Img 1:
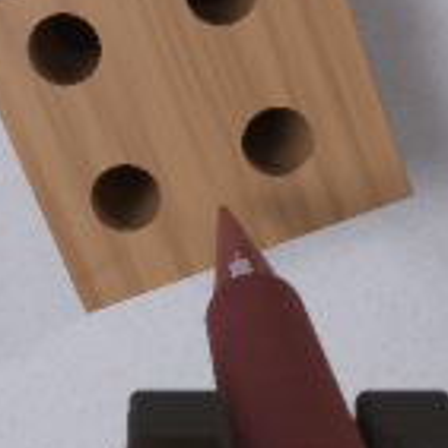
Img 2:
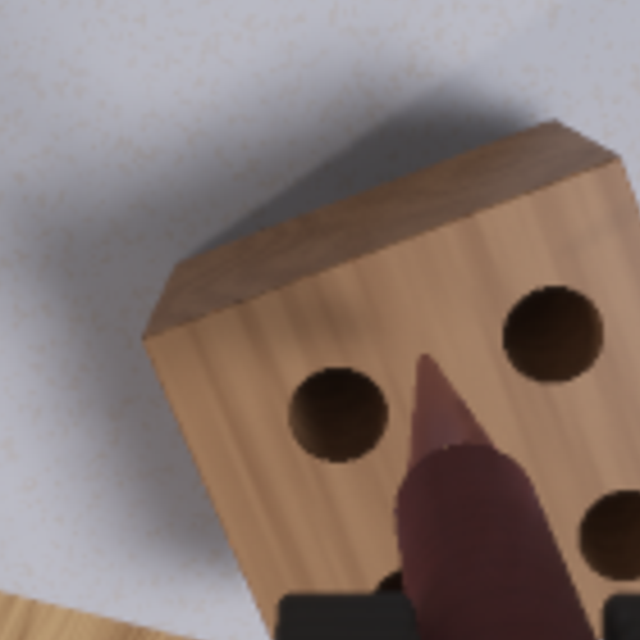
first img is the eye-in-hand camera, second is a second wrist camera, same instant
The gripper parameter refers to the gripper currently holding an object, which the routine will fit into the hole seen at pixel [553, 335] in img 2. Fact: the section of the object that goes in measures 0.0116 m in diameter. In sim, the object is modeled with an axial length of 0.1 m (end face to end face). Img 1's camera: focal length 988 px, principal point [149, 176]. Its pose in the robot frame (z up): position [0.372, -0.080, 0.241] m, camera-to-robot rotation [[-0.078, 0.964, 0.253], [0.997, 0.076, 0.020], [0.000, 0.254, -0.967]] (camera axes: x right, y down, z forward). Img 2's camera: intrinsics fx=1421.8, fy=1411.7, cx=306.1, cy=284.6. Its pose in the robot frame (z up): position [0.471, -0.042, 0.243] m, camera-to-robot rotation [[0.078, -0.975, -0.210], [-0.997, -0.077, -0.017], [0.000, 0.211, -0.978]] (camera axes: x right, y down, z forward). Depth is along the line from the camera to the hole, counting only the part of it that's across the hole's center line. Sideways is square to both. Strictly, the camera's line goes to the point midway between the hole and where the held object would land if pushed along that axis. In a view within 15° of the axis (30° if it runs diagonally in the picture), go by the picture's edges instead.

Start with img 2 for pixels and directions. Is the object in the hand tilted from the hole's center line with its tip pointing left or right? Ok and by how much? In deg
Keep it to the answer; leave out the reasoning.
Right, 1 degree
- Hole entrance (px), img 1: [126, 198]
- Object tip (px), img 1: [223, 210]
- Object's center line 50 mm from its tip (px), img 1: [253, 312]
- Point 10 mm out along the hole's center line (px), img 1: [124, 213]
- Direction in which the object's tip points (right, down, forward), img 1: [-0.01, -0.25, 0.97]
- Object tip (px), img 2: [425, 362]
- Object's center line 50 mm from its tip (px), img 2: [463, 502]
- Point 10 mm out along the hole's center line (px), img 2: [566, 354]
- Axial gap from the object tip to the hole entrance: 11 mm
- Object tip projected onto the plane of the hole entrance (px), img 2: [419, 341]
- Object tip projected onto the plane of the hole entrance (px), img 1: [219, 194]
